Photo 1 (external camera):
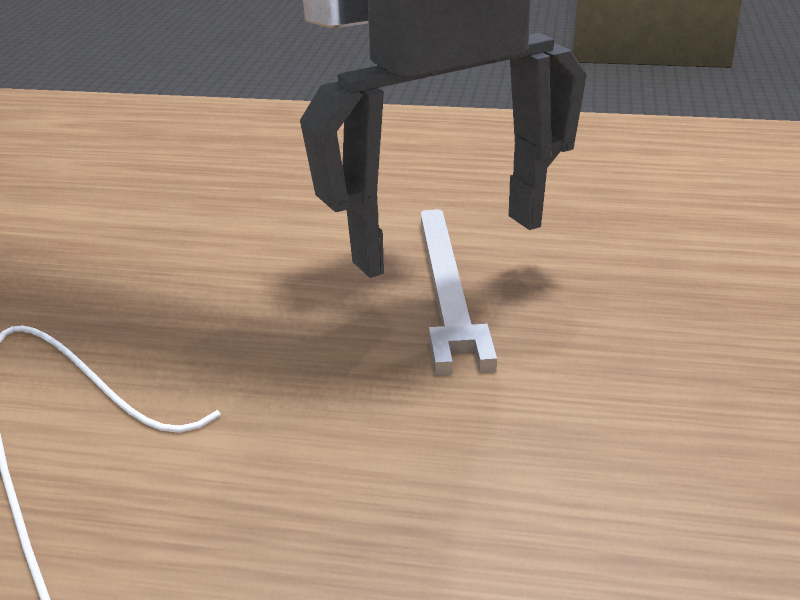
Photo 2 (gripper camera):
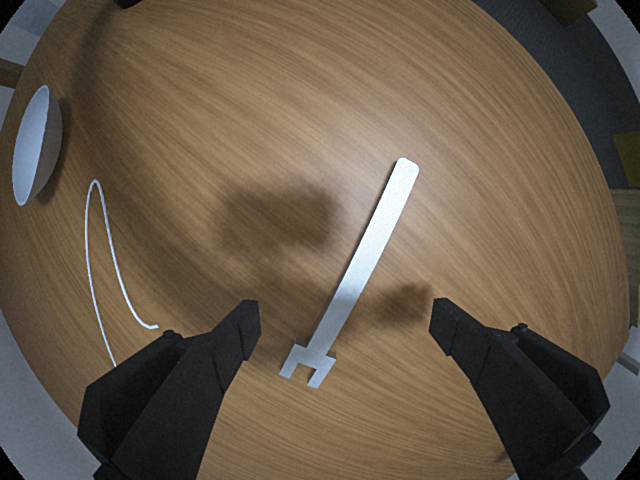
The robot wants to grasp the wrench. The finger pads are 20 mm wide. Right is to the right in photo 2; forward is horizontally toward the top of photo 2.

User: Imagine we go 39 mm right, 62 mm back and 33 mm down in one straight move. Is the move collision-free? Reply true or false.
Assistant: false
